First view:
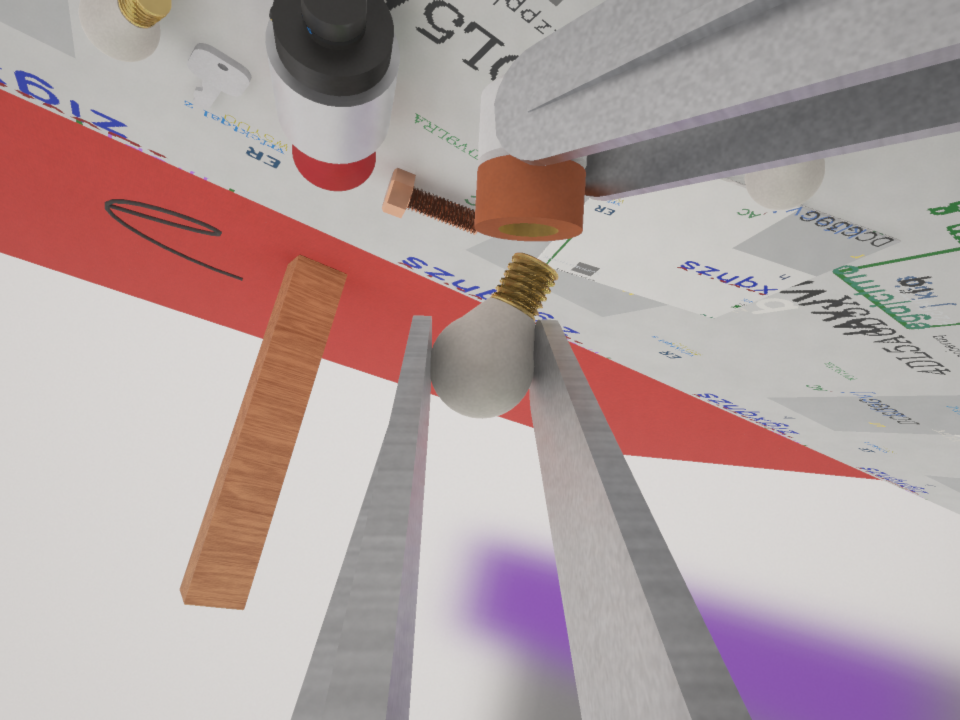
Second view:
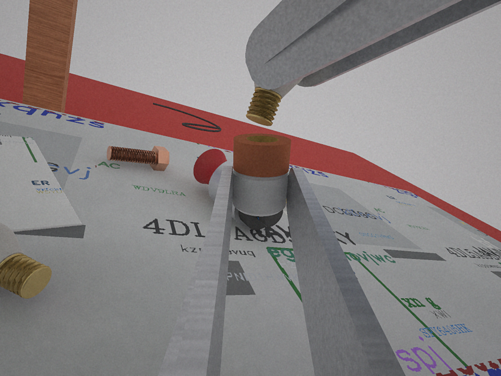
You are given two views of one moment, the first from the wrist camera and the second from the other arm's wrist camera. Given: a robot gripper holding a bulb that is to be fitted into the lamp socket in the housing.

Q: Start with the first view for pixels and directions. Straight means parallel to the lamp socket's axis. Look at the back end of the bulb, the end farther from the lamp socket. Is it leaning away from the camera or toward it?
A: Toward it
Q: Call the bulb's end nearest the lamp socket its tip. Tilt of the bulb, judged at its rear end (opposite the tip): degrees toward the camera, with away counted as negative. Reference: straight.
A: 5.8°
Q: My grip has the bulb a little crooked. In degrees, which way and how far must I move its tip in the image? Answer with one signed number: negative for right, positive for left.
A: 25.4°
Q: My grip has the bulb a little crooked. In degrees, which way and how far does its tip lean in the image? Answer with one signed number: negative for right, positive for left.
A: -25.4°
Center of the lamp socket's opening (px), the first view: (528, 230)
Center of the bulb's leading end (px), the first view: (536, 264)
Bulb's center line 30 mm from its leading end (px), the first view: (473, 380)
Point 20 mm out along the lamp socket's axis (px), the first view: (523, 318)
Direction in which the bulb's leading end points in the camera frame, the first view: [0.48, -0.88, 0.05]
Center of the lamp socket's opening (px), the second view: (262, 138)
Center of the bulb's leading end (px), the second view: (258, 121)
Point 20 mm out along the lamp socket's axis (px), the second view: (264, 89)
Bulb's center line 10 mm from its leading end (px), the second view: (266, 97)
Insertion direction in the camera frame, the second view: [-0.04, 0.93, 0.36]
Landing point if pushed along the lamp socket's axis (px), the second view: (257, 139)
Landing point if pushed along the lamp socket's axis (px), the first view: (538, 231)
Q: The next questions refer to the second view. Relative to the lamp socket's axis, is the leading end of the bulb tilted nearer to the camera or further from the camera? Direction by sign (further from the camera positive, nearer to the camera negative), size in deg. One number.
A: -19.9
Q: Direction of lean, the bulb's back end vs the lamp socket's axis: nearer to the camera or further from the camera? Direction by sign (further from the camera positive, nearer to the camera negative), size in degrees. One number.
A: 19.9
